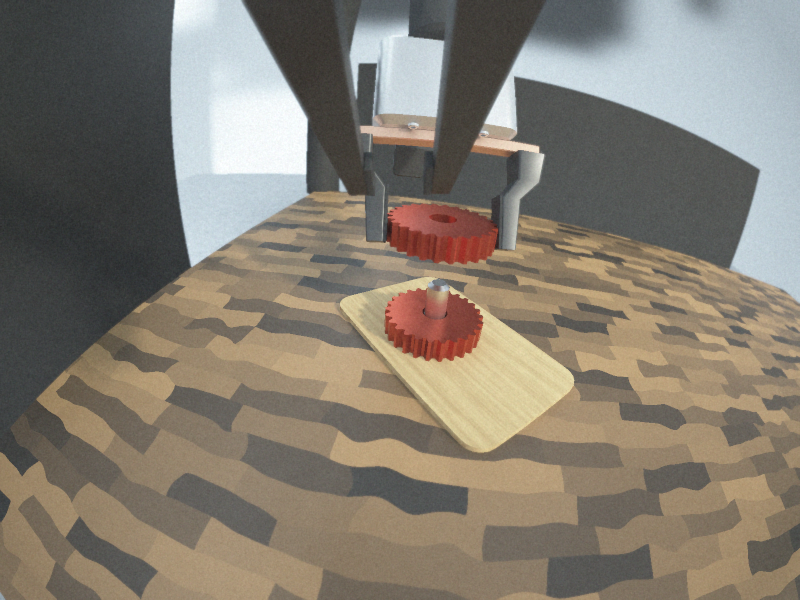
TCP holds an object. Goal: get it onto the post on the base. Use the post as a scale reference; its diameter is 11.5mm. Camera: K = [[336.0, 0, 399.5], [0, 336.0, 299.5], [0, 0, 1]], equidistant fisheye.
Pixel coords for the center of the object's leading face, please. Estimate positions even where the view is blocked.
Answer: [440, 241]

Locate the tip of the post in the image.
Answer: [439, 282]

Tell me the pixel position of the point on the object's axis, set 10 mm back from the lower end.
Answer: [442, 222]

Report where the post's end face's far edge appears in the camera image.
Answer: [439, 279]

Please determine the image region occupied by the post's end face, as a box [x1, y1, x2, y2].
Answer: [432, 279, 446, 286]

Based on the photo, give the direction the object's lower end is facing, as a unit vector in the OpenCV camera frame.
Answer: [-0.07, 0.85, 0.52]

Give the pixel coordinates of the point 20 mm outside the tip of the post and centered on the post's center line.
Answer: [444, 246]

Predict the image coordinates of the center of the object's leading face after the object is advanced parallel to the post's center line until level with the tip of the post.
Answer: [435, 279]

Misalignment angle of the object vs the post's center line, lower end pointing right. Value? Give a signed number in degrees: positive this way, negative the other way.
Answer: 0

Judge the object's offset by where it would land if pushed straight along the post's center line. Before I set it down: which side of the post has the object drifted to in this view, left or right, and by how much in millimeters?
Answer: Left, 2.4 millimeters

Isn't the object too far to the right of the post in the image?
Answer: No

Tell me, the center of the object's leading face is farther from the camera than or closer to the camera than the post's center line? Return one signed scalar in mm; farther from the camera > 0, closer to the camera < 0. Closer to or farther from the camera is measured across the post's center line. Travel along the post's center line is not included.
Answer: 3.1

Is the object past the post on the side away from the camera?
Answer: Yes

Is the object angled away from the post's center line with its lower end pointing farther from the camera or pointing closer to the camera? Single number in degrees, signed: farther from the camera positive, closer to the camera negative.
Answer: 0
